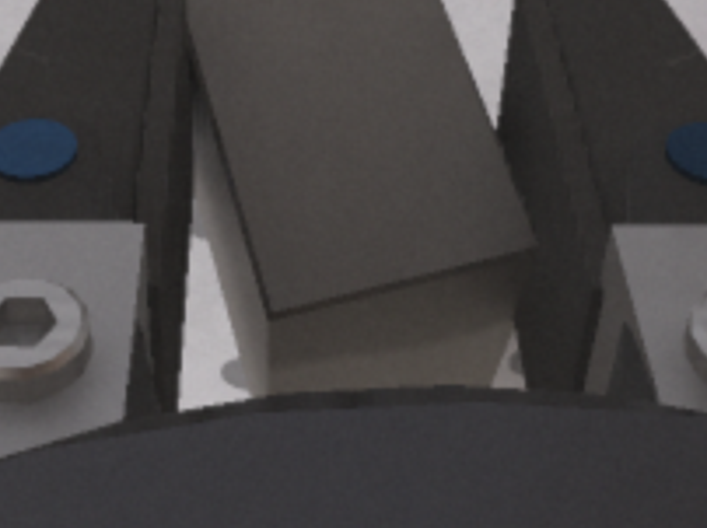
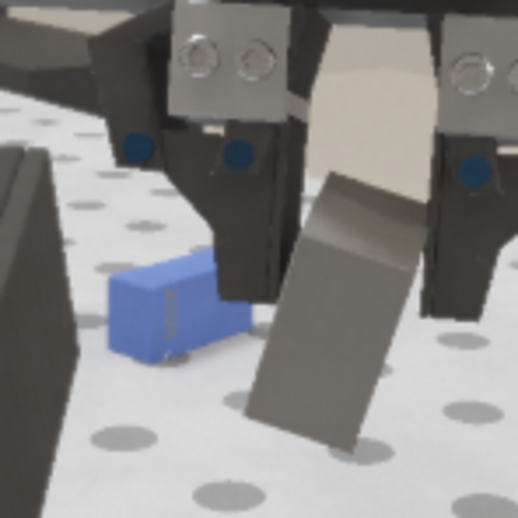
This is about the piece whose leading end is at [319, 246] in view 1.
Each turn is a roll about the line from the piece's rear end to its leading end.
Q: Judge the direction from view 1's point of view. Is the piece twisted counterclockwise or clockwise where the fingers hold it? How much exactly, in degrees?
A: 15° counterclockwise
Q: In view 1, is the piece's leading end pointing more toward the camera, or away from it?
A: Away
